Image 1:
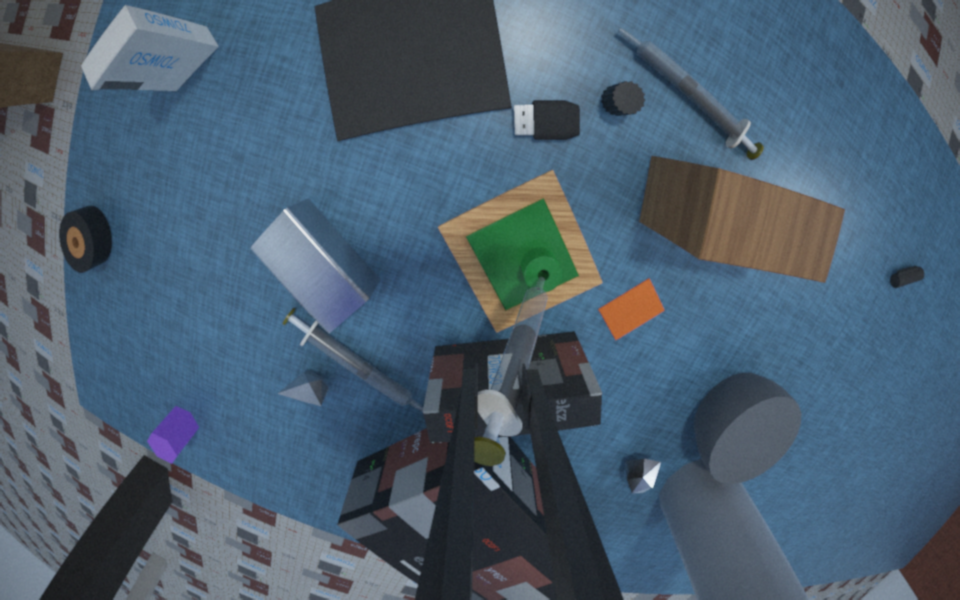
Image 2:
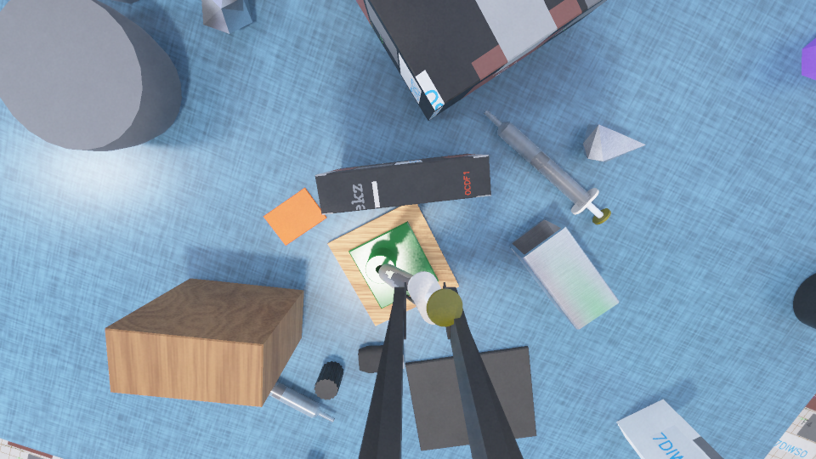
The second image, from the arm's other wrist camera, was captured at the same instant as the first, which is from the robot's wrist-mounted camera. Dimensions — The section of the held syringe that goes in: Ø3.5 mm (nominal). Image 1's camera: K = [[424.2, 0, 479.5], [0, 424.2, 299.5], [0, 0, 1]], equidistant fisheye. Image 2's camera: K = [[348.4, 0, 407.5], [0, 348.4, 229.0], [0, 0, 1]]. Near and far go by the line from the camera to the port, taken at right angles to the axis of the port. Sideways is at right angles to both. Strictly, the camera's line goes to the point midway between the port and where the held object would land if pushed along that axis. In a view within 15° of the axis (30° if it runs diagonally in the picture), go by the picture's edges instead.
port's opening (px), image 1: (543, 275)
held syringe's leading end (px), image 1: (541, 279)
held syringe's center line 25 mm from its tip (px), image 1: (532, 310)
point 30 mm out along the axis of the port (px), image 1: (554, 299)
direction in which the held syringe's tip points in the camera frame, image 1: [0.28, -0.54, 0.80]
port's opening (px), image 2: (380, 269)
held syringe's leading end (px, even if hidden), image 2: (381, 269)
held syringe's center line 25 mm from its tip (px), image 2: (391, 275)
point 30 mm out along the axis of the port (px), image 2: (375, 289)
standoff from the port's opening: 3 mm
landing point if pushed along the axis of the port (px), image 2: (382, 267)
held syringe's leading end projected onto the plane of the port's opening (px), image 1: (540, 277)
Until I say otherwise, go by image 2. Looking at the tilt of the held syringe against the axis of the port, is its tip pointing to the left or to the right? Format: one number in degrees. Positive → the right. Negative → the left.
-13.0
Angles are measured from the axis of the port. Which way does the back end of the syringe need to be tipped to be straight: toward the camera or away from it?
The back end needs to be tipped away from the camera.
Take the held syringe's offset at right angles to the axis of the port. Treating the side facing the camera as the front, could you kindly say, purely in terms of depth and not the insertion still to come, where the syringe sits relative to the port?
In front of it
